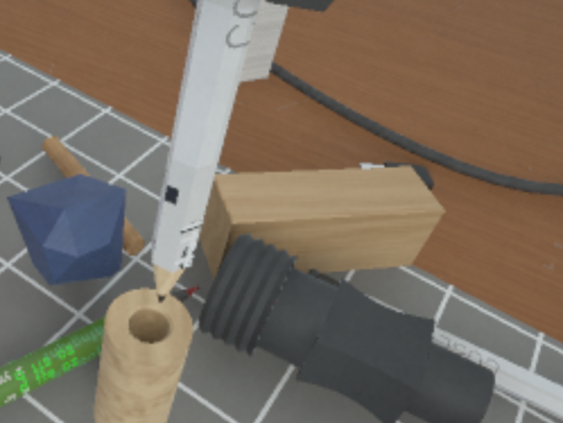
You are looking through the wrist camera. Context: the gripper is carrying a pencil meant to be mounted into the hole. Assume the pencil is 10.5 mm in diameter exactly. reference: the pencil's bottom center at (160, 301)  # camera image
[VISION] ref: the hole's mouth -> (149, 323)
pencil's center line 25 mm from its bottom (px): (175, 233)
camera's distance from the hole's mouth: 16.8 cm
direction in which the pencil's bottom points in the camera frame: [-0.11, 0.73, 0.68]
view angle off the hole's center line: 36°
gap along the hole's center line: 11 mm
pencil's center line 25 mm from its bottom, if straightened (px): (175, 233)
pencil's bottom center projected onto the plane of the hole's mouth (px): (154, 326)
